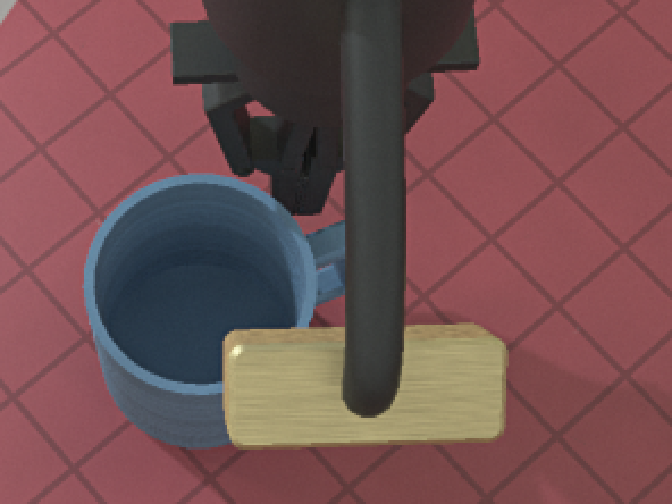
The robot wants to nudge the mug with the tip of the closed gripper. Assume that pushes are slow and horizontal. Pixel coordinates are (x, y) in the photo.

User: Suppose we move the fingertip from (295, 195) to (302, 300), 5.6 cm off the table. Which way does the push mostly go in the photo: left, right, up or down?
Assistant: down

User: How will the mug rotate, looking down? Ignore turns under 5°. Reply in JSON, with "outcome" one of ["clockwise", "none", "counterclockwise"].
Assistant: {"outcome": "clockwise"}
